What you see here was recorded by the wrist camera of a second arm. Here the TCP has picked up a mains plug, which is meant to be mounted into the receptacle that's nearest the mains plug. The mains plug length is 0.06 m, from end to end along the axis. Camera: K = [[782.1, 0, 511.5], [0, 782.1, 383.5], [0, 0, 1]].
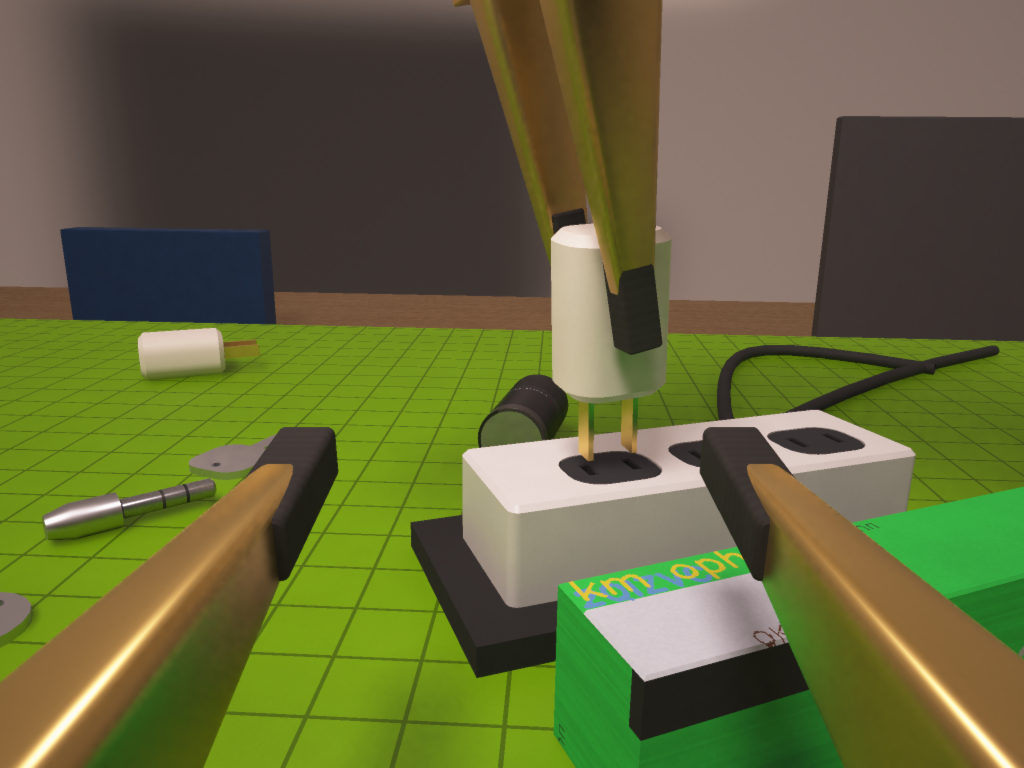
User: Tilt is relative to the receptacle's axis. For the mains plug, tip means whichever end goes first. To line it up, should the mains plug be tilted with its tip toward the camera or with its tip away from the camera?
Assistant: Tilt it 4.2° with its tip toward the camera.
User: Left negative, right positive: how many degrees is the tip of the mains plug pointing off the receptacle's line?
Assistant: 1.7°
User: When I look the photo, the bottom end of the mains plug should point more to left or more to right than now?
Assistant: left
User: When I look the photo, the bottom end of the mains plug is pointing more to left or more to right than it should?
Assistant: right
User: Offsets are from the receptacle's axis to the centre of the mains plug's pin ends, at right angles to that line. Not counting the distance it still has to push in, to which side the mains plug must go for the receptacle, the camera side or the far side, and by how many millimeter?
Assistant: To the camera side, 2 mm.
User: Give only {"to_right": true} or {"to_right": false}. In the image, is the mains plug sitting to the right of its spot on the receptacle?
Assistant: {"to_right": false}
